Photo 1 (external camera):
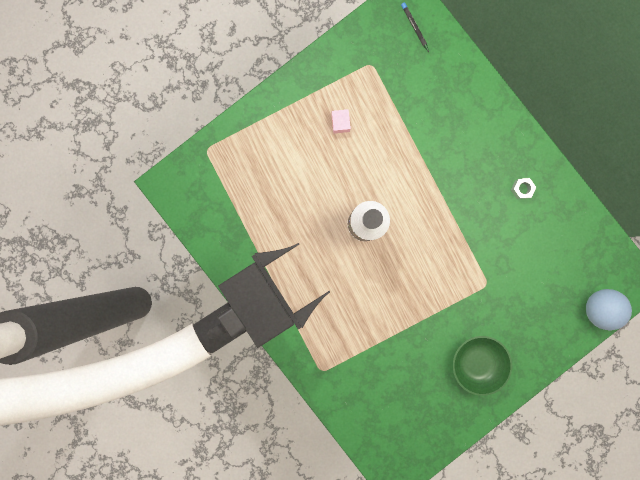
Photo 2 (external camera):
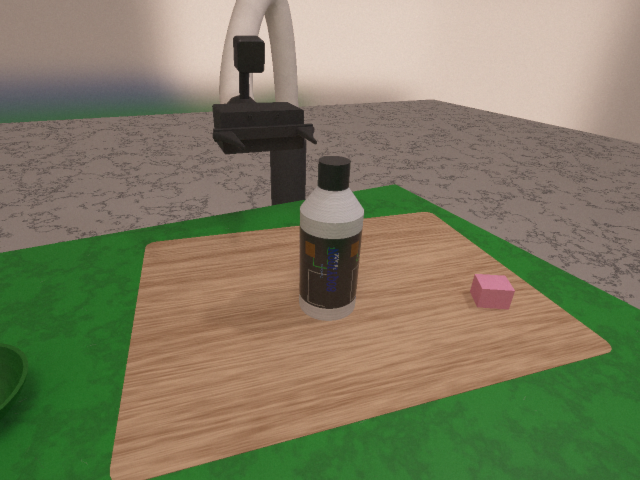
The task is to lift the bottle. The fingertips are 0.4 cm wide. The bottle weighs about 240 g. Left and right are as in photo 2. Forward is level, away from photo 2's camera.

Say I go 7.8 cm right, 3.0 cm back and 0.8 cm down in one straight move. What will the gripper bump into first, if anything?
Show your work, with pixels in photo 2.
Path of the gripper's tip: (281, 145) to (354, 162)
Height above the table: 14.0 cm to 13.2 cm
Nothing is in the way.
Answer: Nothing
